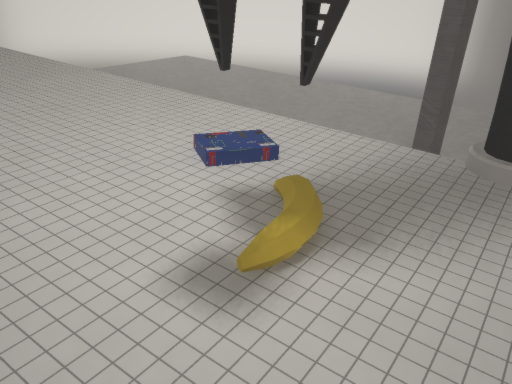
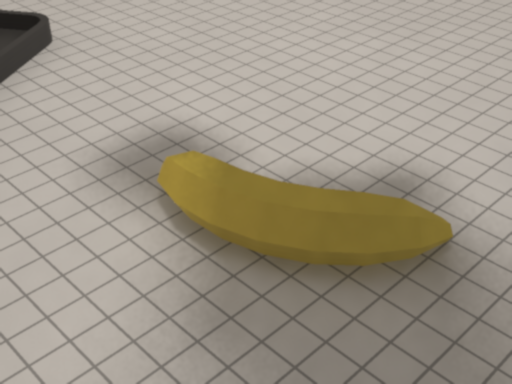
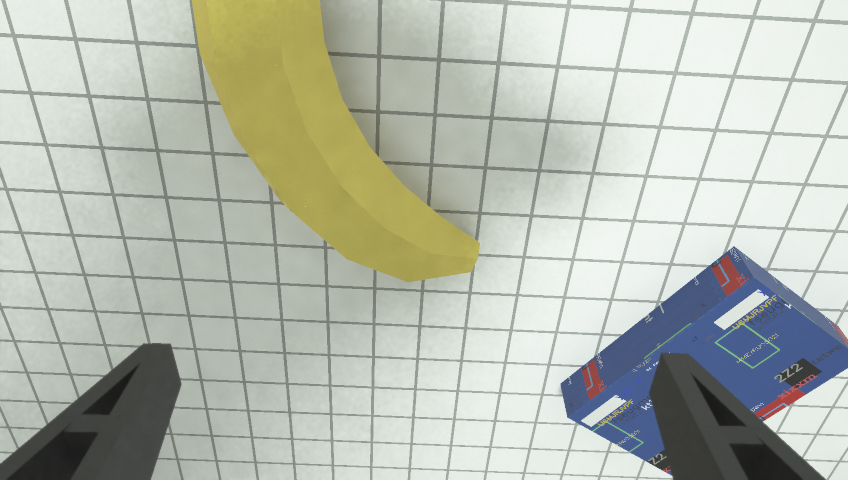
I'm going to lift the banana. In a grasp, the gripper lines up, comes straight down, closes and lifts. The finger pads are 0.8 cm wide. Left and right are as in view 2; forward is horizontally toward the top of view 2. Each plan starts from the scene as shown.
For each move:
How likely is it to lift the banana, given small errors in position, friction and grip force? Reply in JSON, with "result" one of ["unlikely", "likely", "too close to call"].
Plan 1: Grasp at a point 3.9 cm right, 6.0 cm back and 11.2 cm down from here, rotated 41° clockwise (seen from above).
{"result": "unlikely"}
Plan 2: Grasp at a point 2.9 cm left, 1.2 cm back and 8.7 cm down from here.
{"result": "unlikely"}
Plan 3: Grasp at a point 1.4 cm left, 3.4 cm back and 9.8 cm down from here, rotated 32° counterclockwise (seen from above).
{"result": "too close to call"}
